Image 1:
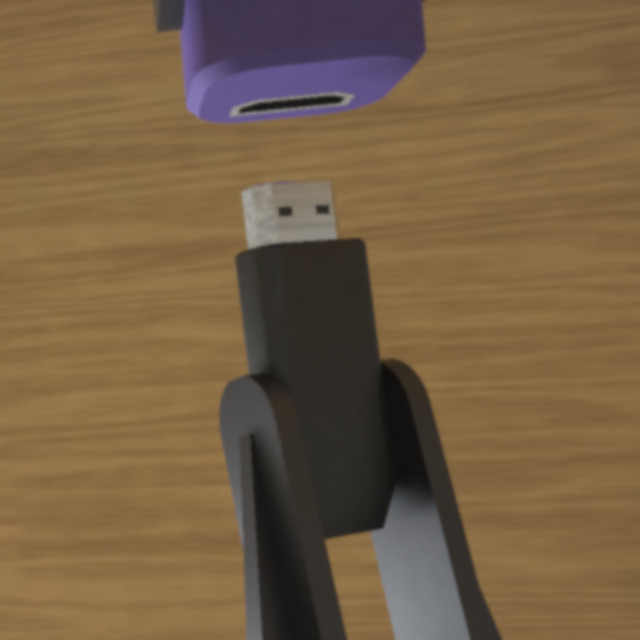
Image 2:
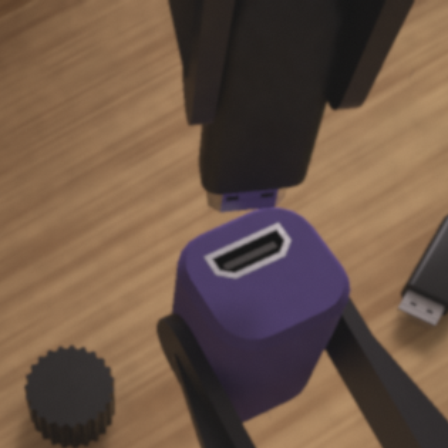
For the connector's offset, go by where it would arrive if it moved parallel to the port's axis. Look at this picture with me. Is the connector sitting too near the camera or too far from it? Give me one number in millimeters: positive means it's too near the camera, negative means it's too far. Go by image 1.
-4.9 mm
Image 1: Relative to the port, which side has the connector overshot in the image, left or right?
Left
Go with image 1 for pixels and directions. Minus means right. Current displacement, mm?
1.0 mm
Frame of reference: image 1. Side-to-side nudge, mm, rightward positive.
1.0 mm
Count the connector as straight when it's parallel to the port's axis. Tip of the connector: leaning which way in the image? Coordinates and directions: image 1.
Left
